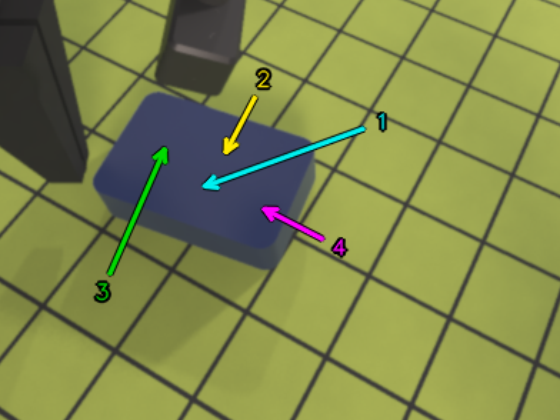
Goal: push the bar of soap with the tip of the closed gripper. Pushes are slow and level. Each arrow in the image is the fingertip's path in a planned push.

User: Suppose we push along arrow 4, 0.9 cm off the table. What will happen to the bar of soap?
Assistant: It slides along with almost no turn.
